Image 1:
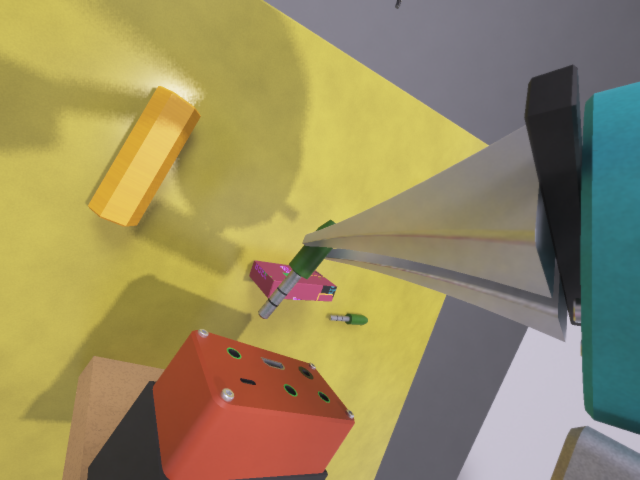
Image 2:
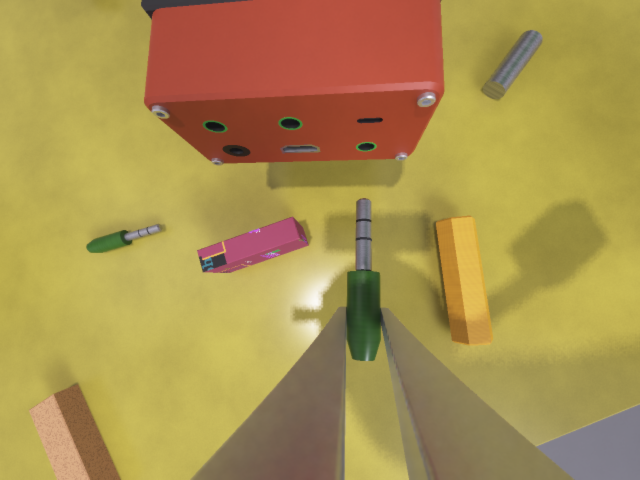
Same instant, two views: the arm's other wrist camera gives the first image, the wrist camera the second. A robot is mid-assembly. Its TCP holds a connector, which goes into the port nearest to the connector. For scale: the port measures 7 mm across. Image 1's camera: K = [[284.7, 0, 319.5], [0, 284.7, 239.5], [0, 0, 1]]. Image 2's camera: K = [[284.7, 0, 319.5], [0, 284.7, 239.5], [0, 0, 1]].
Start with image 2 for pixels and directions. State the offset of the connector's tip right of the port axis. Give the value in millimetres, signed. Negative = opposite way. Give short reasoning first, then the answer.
Tip at (363, 200), port at (366, 146)
Gap along the axis ≈ 23.1 mm
Pushed straight in, it lands at (363, 146)
Its miss has a component of 2.9 px left
Scale that way ≈ 2.4 px/mm
Offset = 2.9 / 2.4 = 1.2 mm
So: -1.2

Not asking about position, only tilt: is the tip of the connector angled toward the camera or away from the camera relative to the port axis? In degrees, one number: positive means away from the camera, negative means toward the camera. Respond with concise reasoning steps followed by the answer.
If it were straight, the connector would be seen about 75° from end-on
It's seen about 69° from end-on
Its rear end leans 75 - 69 = 6° toward the camera, so its tip points away from the camera
So: 6

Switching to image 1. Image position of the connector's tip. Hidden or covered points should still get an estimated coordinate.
(261, 316)

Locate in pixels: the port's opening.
(234, 353)

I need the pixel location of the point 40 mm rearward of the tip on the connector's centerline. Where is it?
(310, 256)

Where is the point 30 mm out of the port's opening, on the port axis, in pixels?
(267, 304)

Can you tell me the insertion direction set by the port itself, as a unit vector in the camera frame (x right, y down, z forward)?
[-0.57, 0.82, -0.06]

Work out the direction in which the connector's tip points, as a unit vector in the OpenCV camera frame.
[-0.63, 0.78, 0.02]

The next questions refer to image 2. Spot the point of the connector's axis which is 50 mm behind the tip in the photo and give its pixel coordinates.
(363, 326)

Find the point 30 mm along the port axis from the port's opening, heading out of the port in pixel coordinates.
(366, 216)

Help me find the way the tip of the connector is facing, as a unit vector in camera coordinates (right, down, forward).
[0.04, -0.97, 0.23]

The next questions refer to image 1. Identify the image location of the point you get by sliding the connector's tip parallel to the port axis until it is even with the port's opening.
(235, 353)

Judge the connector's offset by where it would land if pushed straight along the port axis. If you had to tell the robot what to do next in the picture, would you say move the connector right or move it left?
I'd say move it left.
